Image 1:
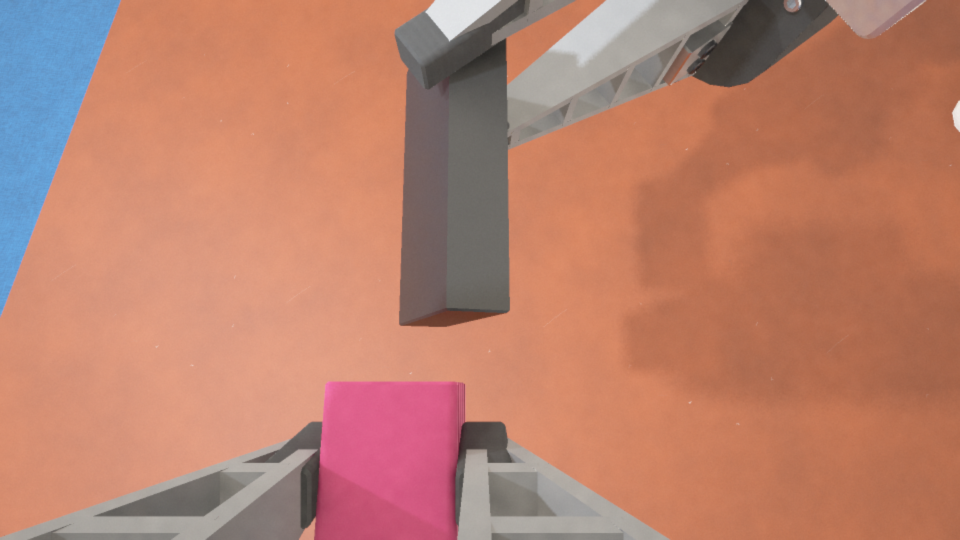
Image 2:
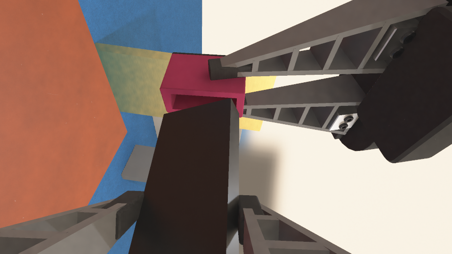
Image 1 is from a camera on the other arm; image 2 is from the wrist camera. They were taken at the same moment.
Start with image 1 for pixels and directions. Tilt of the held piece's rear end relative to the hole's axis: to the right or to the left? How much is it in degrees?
0.3° left
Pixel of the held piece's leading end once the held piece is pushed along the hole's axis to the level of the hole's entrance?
(445, 382)
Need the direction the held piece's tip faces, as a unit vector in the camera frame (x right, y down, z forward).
[0.00, 0.98, -0.19]
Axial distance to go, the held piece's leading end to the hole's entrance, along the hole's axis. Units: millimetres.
12 mm
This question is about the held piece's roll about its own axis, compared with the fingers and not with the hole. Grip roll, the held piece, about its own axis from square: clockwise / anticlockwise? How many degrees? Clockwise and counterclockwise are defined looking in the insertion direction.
21.9° anticlockwise
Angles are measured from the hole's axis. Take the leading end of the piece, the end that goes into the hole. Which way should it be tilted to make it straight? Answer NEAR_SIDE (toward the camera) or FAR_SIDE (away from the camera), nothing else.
NEAR_SIDE
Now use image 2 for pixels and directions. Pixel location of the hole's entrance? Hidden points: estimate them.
(203, 103)
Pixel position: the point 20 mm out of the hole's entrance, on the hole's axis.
(197, 134)
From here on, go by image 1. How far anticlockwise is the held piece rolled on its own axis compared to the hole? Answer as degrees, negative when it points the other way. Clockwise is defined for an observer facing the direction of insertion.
+21.9
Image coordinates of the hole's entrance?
(410, 382)
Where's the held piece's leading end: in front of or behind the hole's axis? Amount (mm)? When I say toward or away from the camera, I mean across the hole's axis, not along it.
2 mm in front
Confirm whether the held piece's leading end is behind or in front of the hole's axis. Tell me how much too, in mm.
2 mm in front
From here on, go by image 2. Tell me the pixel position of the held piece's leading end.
(201, 113)
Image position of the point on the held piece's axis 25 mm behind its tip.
(195, 159)
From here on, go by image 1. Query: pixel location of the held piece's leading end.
(446, 320)
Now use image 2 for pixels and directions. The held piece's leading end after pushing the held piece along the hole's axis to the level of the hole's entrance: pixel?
(204, 95)
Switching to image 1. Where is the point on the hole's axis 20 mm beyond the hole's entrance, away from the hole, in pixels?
(413, 281)
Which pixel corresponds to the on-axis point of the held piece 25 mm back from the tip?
(447, 199)
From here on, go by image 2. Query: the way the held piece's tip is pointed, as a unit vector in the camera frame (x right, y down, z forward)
[0.04, -0.81, 0.59]
